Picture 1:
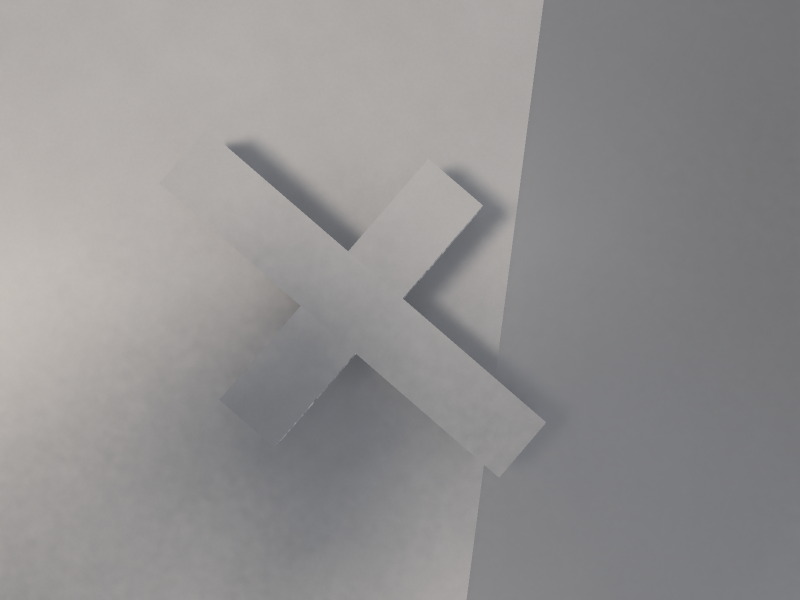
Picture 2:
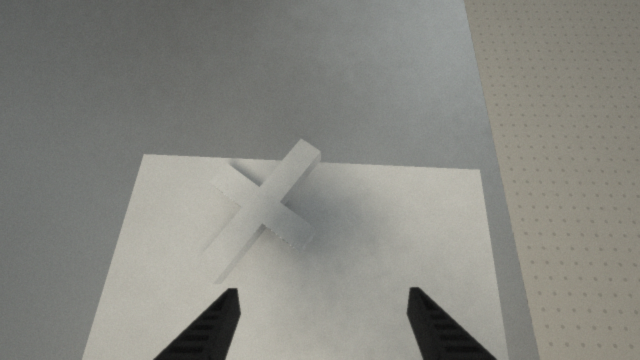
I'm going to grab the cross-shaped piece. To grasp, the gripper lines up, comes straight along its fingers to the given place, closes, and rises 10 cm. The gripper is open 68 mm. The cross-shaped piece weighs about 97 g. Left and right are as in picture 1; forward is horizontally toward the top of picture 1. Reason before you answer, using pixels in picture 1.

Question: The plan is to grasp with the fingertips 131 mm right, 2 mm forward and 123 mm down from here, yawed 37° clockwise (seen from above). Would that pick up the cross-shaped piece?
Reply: Open fingertips: [451, 522] and [585, 368]
Their height above the table: 13 mm
Way in: clear.
The fingers overlap it by 15 mm from their tips.
Width at the pads: 23 mm
Once gripped, the pads press on it head-on.
Weight: about 97 g
Center of mass: [353, 303]
The pads can hold that.
Answer: Yes
